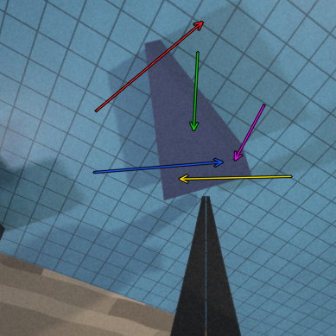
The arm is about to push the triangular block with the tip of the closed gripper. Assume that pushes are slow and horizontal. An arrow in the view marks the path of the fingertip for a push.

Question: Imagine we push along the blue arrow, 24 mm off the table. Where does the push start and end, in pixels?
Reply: From (94, 172) to (221, 162)

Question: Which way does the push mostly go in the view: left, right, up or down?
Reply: right

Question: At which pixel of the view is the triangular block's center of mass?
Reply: (191, 133)

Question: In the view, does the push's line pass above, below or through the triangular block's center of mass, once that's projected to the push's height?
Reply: Below it

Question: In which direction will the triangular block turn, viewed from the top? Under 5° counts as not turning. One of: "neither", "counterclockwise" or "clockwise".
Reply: counterclockwise
